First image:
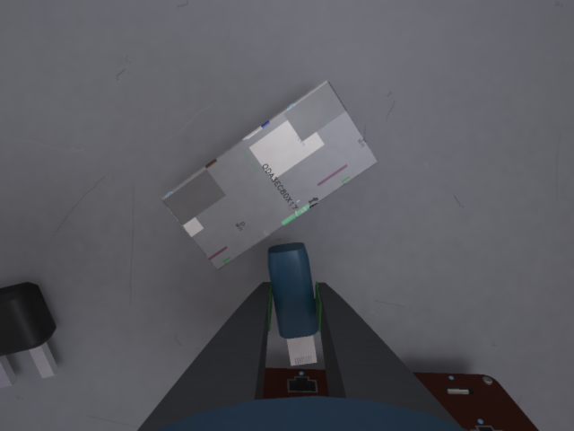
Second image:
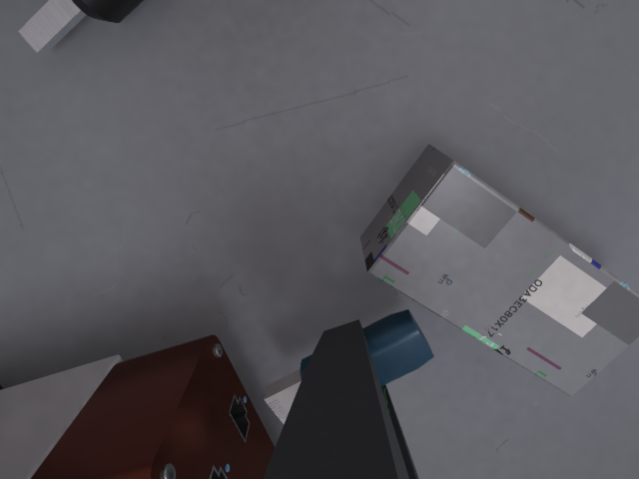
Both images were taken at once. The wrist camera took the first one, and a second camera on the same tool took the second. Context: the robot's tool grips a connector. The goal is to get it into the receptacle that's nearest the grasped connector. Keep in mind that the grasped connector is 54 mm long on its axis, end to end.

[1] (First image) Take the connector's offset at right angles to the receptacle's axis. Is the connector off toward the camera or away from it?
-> away
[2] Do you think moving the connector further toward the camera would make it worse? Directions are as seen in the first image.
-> No
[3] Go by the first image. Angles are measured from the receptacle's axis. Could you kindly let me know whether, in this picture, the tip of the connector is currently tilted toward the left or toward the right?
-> The tip is tilted toward the right.
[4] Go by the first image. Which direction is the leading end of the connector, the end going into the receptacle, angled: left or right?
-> right
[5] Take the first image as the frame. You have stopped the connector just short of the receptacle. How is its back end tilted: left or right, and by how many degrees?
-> Left, 12°
